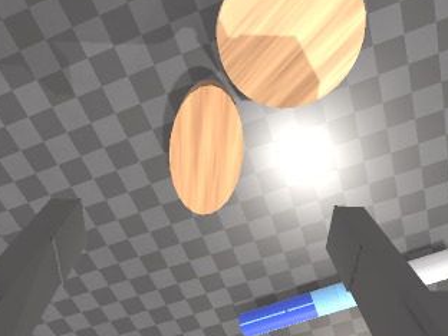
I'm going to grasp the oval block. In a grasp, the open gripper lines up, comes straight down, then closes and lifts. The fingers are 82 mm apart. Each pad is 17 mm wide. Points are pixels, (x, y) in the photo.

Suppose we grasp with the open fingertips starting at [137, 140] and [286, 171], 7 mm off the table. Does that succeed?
Yes.
